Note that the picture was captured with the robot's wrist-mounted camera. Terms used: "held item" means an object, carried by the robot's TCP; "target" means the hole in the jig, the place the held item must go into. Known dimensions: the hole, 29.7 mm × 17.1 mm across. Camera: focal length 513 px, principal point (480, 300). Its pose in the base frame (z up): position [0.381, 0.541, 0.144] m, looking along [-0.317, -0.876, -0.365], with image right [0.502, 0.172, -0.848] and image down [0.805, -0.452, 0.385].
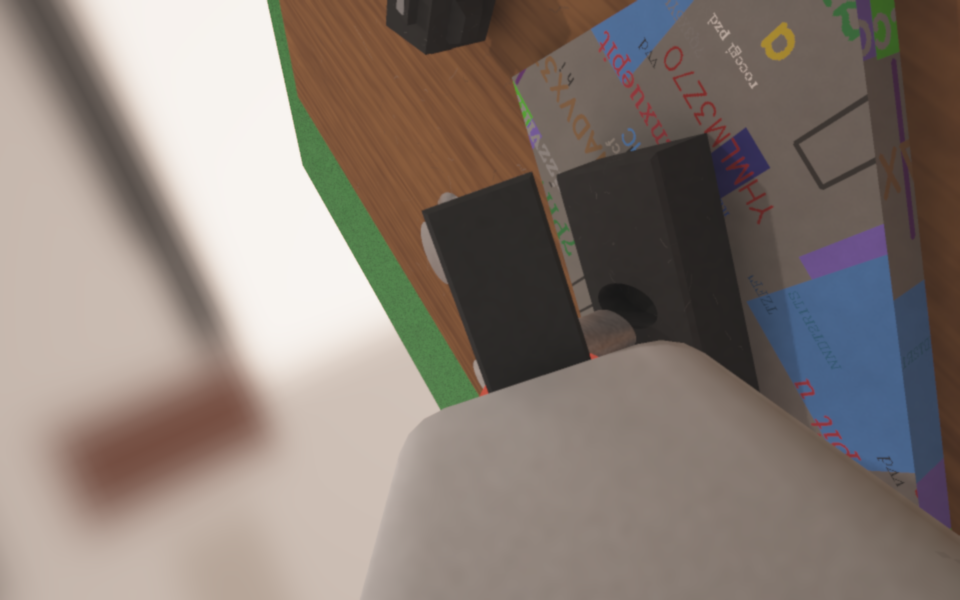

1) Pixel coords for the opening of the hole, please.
(625, 305)
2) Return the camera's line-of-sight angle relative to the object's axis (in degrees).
61
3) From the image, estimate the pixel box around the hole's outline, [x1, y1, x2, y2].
[598, 283, 657, 328]
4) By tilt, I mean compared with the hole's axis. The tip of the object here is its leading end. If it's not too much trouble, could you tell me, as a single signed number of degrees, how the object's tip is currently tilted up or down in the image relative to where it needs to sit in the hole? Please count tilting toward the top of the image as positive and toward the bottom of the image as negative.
-5°
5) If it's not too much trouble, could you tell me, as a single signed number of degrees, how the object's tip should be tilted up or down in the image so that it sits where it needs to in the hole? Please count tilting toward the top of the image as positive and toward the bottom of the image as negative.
+5°
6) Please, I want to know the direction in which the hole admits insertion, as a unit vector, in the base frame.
[0.00, 0.00, -1.00]
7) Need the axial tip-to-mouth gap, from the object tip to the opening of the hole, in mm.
8
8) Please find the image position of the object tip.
(612, 329)
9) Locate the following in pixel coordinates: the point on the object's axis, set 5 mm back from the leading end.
(600, 334)
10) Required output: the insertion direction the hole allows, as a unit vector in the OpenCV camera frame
[0.85, -0.39, 0.36]
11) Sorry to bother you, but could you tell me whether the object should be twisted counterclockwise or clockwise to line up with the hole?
Clockwise
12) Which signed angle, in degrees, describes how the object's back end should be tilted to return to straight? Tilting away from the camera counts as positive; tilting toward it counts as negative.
-4°
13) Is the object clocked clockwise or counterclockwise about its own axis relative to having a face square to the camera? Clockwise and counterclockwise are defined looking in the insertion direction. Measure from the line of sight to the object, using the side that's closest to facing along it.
clockwise
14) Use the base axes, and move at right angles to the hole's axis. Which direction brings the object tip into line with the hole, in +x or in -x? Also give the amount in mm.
4 mm -x
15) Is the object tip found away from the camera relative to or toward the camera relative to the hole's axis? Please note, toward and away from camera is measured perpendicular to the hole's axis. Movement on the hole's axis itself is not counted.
away
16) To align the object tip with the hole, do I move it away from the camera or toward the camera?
toward
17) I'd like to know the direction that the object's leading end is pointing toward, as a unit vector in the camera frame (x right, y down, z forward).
[0.90, -0.33, 0.28]
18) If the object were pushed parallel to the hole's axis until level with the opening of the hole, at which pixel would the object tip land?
(629, 319)
